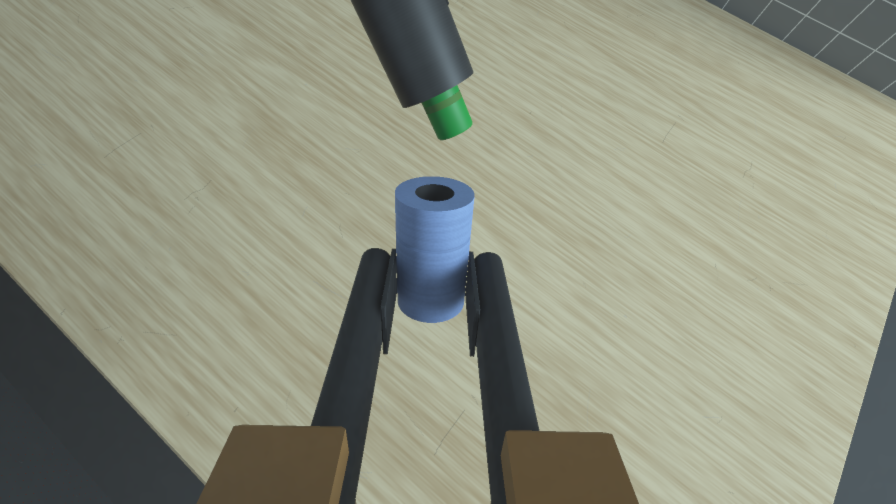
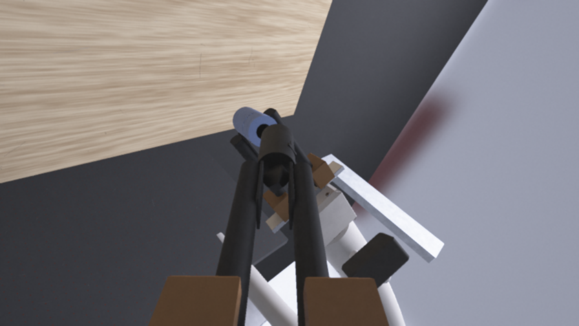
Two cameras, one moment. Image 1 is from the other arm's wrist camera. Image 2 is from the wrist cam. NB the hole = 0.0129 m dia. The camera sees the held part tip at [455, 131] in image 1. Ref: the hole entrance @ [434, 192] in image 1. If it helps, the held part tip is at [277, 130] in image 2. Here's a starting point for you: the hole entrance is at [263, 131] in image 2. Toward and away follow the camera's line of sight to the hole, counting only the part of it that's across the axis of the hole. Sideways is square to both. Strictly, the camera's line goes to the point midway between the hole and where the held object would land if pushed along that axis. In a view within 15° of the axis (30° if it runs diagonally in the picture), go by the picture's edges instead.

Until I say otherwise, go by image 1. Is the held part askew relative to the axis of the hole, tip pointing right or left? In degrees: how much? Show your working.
Tip at [455, 131]
30 mm back along its center line: [410, 28]
If it were straight, that would be at [462, 17]
The difference has a component of 51.9 px left
At about 3.77 px/mm, that's 51.9 / 3.77 = 13.8 mm
Its back end leans asin(13.8 / 30) = 27° that way, so its tip points right
Final answer: 27 deg right

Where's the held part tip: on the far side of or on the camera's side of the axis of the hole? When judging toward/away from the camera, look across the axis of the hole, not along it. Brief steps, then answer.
Image 1: tip at [455, 131], hole at [434, 192]
Image 2: tip at [277, 130], hole at [263, 131]
Let g be the gap along the axis, d the offset away from image 1's camera, and s the offset to the right in image 1
s ≈ 5.6 mm
In image 1 it looks 18.5 mm out along the axis: 0.9 g + 0.43 d - 0.01 s = 18.5
In image 2 it looks 8.3 mm out along the axis: 0.43 g - 0.84 d + 0.33 s = 8.3
Solving: g = 19.5 mm, d = 2.3 mm
Final answer: far side

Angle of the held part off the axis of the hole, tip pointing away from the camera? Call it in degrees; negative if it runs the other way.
-4
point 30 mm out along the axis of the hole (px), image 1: [438, 95]
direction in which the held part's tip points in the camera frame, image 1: [0.41, 0.79, 0.46]
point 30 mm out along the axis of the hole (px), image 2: [279, 141]
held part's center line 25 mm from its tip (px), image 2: [277, 147]
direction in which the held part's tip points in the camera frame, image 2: [-0.02, -0.55, 0.83]
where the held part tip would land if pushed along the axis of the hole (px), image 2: [267, 125]
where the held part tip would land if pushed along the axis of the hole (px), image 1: [451, 190]

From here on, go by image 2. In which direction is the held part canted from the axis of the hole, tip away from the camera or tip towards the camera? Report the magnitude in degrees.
15 deg away

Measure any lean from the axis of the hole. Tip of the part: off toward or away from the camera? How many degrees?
Away, 15°
